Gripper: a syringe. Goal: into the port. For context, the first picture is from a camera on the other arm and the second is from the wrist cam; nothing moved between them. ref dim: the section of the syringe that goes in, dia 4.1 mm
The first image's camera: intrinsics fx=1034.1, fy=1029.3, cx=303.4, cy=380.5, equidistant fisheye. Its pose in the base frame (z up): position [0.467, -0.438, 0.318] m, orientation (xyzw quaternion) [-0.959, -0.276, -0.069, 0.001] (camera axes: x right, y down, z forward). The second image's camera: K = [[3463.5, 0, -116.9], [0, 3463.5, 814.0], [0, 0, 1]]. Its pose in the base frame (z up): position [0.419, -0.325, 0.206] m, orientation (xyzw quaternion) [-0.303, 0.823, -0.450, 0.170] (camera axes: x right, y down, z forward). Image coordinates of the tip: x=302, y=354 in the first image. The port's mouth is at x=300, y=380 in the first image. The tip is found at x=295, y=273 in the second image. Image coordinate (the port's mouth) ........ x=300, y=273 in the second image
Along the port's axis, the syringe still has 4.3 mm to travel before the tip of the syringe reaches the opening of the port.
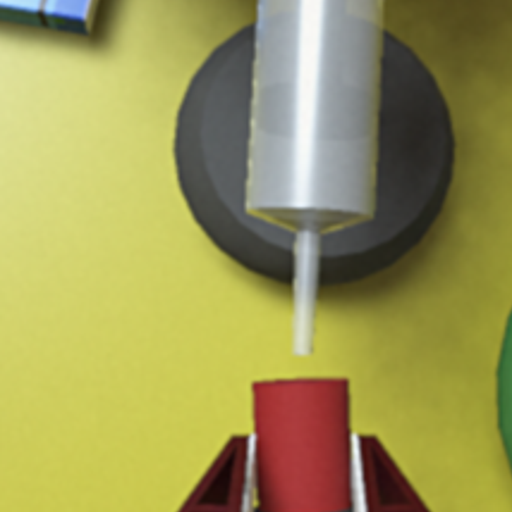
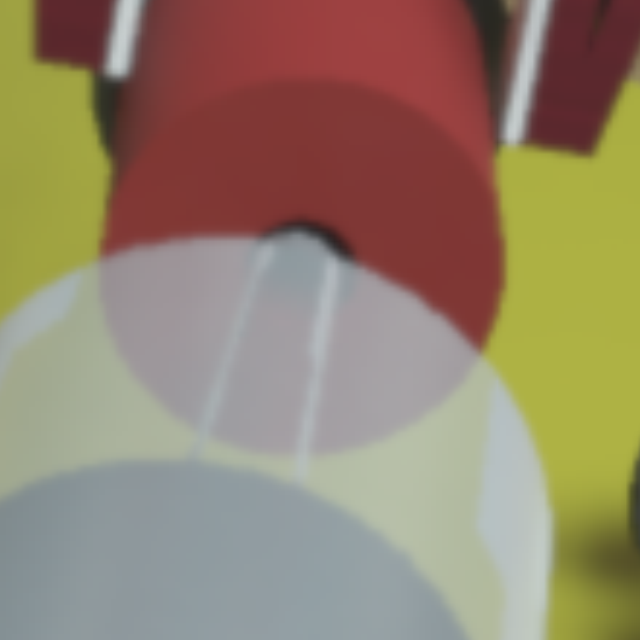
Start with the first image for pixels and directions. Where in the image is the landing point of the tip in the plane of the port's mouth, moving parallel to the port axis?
x=303, y=381
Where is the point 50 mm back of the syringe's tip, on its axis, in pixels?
x=318, y=53
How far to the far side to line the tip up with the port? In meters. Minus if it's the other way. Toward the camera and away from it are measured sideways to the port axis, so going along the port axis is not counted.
0.0017
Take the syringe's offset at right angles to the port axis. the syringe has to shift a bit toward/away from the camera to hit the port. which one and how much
away, 1.7 mm
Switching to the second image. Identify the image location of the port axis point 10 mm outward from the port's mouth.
x=299, y=378
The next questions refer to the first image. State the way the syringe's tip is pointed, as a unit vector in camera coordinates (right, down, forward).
[-0.05, 1.00, 0.06]
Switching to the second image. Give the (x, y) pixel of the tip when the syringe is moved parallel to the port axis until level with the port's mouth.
x=295, y=231
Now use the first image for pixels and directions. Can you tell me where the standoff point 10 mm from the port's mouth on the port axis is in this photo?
x=297, y=319
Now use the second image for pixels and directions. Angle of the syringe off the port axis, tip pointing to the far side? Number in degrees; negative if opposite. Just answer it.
0.8
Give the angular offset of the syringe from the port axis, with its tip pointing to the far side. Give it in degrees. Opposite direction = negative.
0.8
